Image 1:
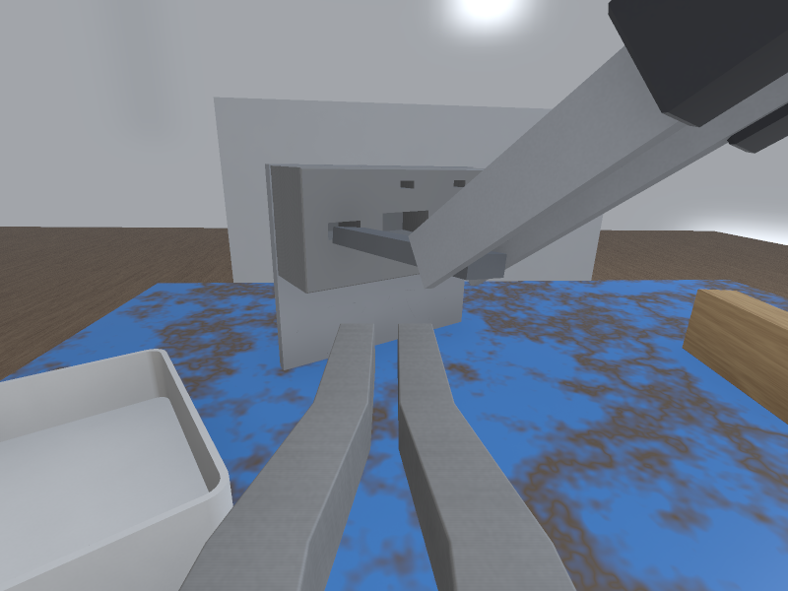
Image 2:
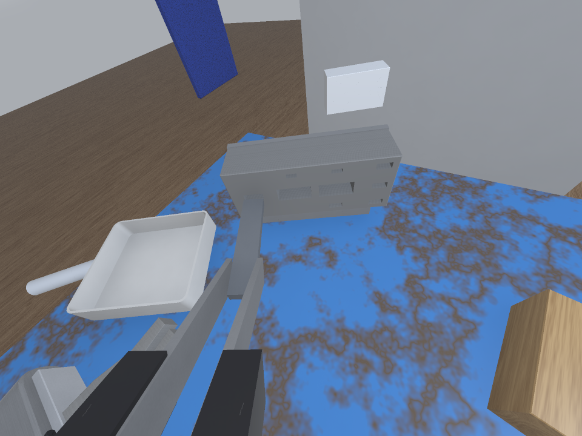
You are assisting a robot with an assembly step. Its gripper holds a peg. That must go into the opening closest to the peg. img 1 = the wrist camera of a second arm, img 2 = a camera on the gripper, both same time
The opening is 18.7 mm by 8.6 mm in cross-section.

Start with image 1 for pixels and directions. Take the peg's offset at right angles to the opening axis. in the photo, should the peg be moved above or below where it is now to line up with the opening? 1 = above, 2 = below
1
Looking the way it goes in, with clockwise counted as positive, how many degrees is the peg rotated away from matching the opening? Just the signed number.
+6
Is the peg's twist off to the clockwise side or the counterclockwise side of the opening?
clockwise
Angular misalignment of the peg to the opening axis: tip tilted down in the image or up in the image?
down
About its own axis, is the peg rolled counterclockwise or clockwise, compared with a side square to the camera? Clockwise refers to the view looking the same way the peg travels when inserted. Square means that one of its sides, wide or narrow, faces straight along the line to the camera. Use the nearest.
counterclockwise
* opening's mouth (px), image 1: [344, 230]
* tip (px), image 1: [349, 235]
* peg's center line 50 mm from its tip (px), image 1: [410, 249]
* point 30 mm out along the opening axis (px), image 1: [376, 239]
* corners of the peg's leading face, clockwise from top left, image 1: [333, 226], [365, 227], [364, 243], [332, 243]
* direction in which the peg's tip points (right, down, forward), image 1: [-0.59, -0.23, 0.78]
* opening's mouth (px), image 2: [253, 197]
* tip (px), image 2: [254, 202]
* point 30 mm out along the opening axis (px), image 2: [250, 222]
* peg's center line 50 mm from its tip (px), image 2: [248, 246]
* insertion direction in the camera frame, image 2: [-0.01, -0.78, 0.62]
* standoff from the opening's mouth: 4.4 mm
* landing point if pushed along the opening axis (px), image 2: [254, 199]
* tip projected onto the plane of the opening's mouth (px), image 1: [344, 233]
